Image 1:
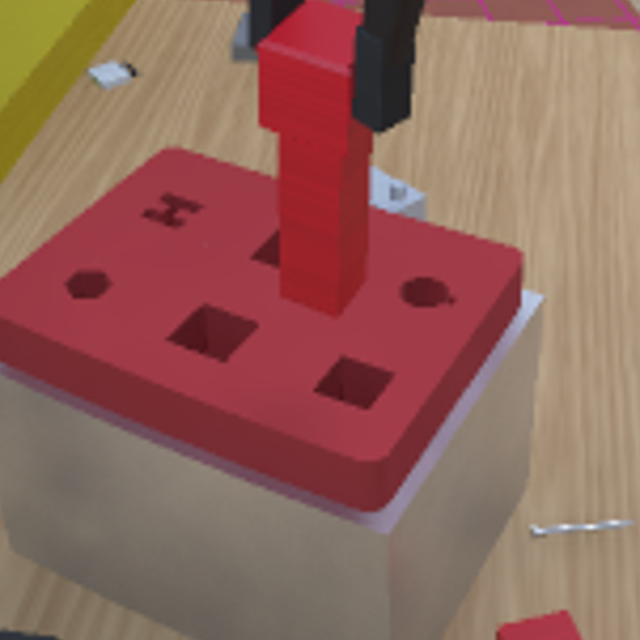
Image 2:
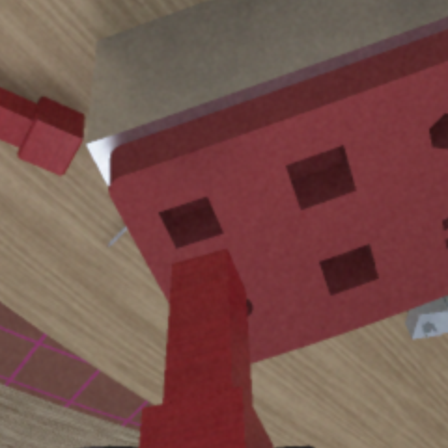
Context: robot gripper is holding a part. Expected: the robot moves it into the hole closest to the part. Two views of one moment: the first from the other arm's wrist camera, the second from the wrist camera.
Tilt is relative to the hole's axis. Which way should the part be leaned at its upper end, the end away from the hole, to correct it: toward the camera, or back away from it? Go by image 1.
Back away from it
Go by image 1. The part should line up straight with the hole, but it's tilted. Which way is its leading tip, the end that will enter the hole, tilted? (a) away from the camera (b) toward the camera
a
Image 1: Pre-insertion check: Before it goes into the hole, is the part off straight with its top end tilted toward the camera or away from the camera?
Its top end is tilted 7° toward the camera.
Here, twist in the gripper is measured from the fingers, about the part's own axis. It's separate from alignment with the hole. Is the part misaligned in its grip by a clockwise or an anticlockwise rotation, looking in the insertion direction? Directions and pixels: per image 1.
Anticlockwise
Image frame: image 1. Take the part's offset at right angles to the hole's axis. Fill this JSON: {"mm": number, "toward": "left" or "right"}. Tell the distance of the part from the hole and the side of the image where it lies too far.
{"mm": 6.1, "toward": "left"}
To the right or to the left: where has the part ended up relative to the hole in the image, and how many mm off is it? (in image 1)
To the left, 6.1 mm
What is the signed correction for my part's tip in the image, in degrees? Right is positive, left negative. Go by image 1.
2°
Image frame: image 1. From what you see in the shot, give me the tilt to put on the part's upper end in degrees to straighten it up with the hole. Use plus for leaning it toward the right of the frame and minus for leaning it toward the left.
-2°
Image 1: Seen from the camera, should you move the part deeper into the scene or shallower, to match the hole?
Deeper
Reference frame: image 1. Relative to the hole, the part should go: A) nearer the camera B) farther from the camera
B
